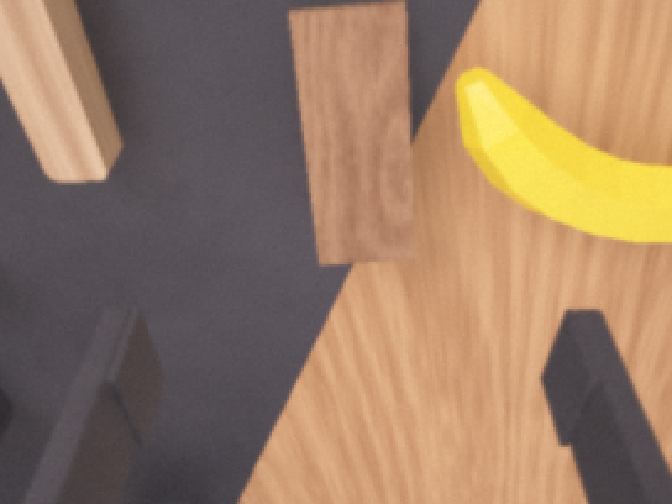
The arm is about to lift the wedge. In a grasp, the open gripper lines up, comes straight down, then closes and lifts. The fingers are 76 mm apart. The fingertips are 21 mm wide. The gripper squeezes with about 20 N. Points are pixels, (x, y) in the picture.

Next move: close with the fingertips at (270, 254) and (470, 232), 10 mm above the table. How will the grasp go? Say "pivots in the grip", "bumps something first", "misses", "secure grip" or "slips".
secure grip
